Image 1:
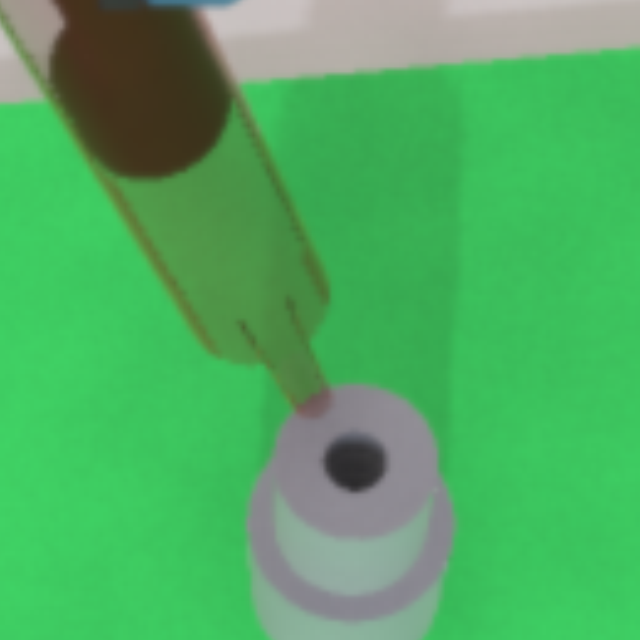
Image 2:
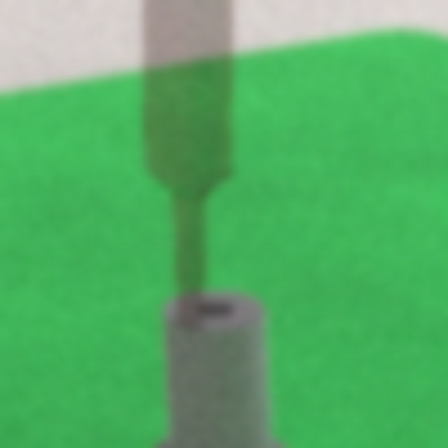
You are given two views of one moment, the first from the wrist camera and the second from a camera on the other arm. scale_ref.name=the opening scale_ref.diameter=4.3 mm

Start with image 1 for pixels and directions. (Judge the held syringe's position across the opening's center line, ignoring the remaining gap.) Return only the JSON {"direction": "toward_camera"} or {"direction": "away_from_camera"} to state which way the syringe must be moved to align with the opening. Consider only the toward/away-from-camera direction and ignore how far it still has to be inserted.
{"direction": "toward_camera"}
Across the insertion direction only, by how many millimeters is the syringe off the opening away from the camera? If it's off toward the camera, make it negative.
+4.1 mm
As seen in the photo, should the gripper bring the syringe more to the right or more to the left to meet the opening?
It should bring it more to the right.
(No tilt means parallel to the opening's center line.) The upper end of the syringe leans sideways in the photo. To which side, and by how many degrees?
Left, 11°
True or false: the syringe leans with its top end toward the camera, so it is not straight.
False
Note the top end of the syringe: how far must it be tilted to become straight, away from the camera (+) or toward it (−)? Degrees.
-3°
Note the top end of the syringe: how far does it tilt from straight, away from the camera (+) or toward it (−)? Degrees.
3°
